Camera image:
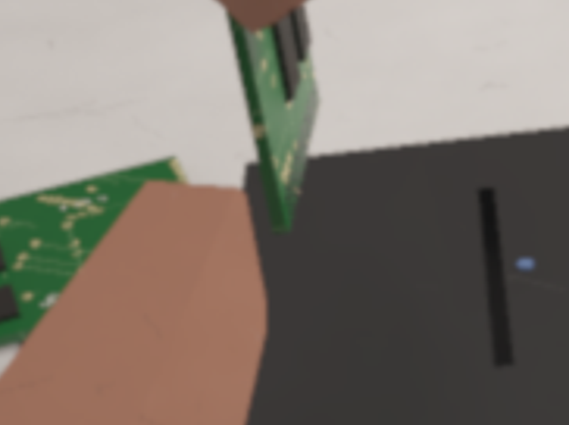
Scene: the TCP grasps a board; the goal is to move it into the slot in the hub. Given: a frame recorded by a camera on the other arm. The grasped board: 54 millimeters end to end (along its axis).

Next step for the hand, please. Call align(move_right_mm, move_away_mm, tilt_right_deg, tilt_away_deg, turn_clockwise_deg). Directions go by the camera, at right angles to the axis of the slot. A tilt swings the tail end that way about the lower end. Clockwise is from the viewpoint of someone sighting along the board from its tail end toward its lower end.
align(20.7, -6.9, -1, -7, -2)
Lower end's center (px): (299, 163)
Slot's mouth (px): (494, 269)
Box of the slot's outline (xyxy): [476, 186, 514, 367]
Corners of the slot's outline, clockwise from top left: (476, 188), (494, 186), (514, 364), (493, 367)
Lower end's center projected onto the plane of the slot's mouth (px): (324, 270)
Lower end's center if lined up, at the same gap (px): (477, 163)
